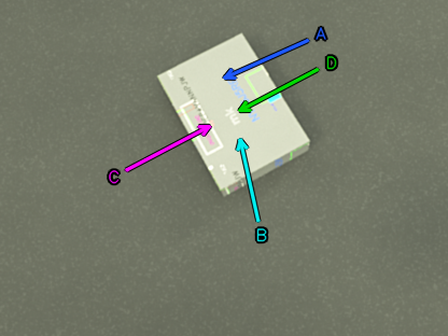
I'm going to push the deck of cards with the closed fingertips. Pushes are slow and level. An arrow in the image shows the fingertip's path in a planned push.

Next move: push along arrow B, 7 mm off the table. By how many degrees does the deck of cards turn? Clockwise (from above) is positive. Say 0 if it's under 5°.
0
